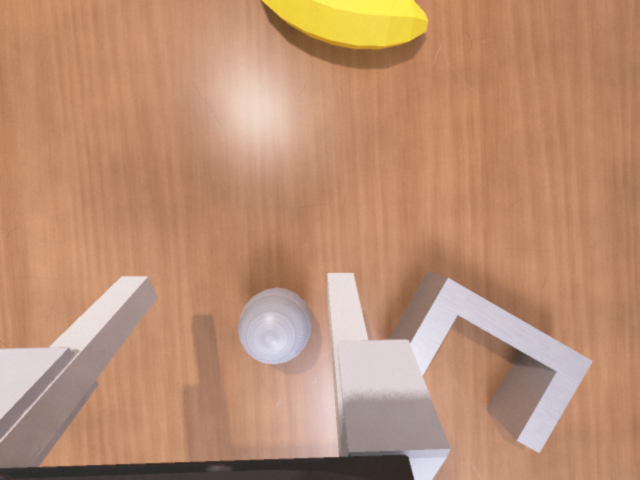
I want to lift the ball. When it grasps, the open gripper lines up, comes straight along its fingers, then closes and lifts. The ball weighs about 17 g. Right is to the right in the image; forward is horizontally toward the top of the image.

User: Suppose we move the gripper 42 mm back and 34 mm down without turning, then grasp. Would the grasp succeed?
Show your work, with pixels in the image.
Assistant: Open fingertips: (194, 346) and (324, 343)
Their height above the table: 7 mm
Way in: clear.
The fingers overlap it by 15 mm from their tips.
They only catch its edge, so the first finger pushes it aside.
Answer: No

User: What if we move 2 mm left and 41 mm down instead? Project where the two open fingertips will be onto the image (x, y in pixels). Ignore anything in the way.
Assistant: (195, 272) and (320, 269)

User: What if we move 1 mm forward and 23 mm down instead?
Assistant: (181, 274) and (325, 272)

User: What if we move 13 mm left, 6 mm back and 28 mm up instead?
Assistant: (57, 323) and (292, 318)

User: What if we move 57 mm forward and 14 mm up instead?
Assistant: (126, 140) and (329, 139)

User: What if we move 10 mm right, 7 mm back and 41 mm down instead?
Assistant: (214, 284) and (339, 282)
